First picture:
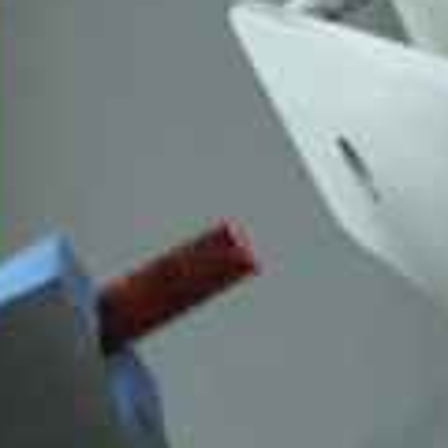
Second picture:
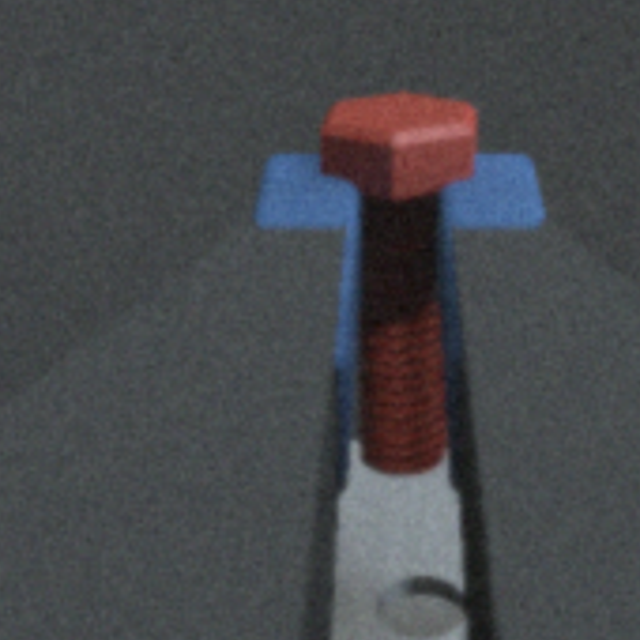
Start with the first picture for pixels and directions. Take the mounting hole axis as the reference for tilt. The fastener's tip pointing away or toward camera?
toward

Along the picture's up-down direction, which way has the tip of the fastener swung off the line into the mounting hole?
Downward

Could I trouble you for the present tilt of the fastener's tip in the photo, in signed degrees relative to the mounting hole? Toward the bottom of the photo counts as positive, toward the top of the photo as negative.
+2°

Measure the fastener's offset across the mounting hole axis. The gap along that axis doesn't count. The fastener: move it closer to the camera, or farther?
Closer

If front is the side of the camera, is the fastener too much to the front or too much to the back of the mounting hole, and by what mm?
Too much to the back, 4.2 mm.
